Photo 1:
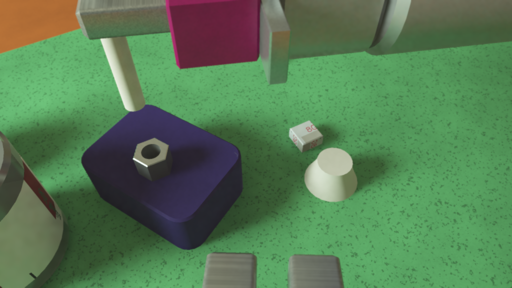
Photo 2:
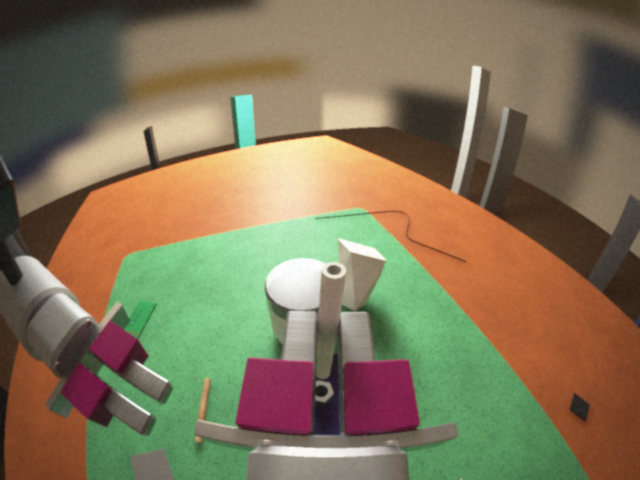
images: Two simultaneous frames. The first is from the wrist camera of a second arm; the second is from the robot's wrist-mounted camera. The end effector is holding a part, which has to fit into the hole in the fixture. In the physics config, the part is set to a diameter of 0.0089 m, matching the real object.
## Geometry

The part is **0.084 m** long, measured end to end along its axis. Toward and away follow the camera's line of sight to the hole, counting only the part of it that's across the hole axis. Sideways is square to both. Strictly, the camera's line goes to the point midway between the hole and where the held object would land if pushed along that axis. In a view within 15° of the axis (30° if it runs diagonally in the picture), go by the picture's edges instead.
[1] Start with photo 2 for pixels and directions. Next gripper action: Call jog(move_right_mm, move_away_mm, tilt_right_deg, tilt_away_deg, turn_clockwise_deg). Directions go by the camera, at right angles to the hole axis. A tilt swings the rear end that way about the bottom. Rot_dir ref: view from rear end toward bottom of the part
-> jog(-0.2, 0.1, -2, 0, 0)
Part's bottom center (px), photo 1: (135, 104)
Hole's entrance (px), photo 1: (150, 151)
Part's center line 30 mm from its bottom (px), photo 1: (116, 45)
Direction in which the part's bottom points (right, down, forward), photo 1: [0.01, 0.66, 0.75]
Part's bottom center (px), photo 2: (322, 372)
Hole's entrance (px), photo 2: (321, 391)
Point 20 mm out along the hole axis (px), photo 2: (321, 380)
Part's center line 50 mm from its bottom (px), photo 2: (327, 325)
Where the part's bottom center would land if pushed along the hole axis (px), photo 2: (321, 391)
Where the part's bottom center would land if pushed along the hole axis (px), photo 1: (151, 151)
